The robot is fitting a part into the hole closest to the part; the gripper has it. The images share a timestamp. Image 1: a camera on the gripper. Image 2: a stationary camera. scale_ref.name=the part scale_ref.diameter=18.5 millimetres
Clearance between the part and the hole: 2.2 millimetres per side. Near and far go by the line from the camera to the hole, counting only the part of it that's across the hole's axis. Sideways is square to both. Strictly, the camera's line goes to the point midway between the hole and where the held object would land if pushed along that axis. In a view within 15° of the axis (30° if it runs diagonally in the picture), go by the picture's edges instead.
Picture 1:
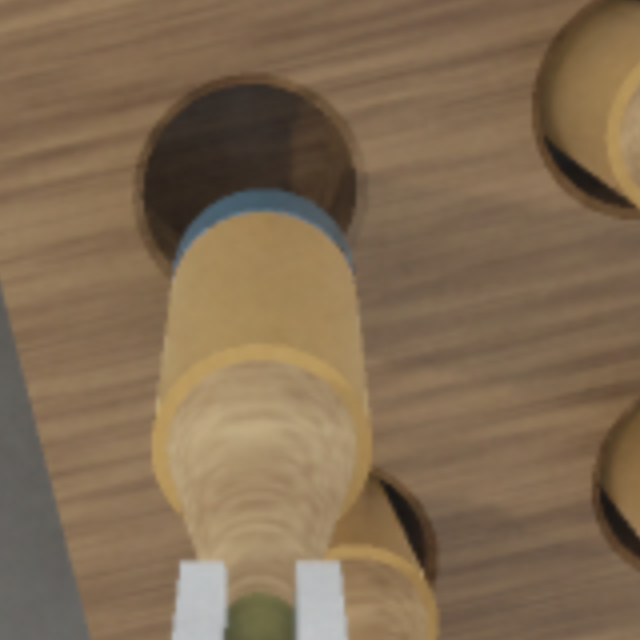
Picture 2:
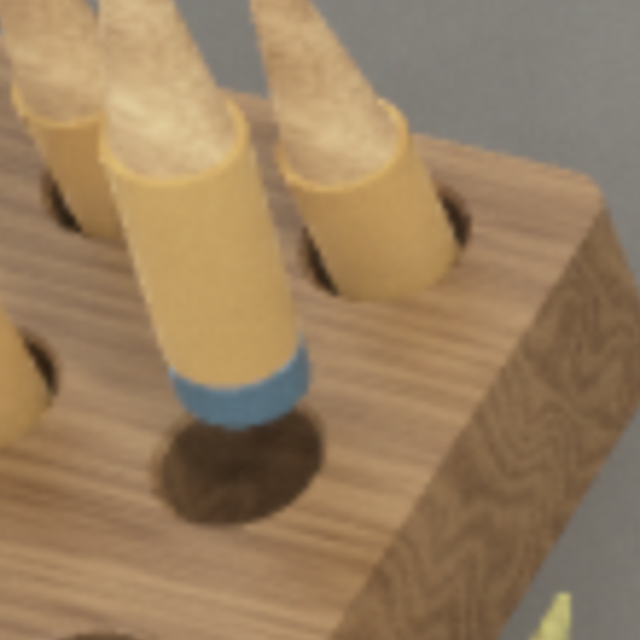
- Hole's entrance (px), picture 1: (250, 194)
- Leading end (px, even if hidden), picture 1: (263, 273)
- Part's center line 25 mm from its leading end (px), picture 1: (262, 359)
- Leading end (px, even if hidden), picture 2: (244, 382)
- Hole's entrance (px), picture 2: (238, 458)
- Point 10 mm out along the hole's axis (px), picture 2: (213, 410)
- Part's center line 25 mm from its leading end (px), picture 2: (206, 252)
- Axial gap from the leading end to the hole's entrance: 9.0 mm
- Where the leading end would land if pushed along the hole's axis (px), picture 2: (266, 425)
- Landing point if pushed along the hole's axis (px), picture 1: (255, 255)
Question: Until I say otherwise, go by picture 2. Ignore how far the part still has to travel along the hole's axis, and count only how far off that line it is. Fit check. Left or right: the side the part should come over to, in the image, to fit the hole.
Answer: Left
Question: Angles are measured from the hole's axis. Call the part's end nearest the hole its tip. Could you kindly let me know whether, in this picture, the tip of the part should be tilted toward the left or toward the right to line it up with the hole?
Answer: The tip should be tilted toward the right.
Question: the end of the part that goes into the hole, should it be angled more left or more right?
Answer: right
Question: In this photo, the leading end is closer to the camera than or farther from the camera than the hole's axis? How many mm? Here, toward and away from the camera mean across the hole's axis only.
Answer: 3.6 mm farther
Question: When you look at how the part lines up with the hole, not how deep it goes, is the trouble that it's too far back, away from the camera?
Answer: Yes
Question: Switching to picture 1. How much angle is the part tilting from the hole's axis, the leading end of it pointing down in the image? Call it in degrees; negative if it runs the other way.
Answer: -6
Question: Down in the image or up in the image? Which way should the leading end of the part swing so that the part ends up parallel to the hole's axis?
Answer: Down
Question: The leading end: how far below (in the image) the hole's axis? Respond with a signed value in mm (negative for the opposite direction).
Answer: 6.5
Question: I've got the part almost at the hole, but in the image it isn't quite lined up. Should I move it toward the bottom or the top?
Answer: top
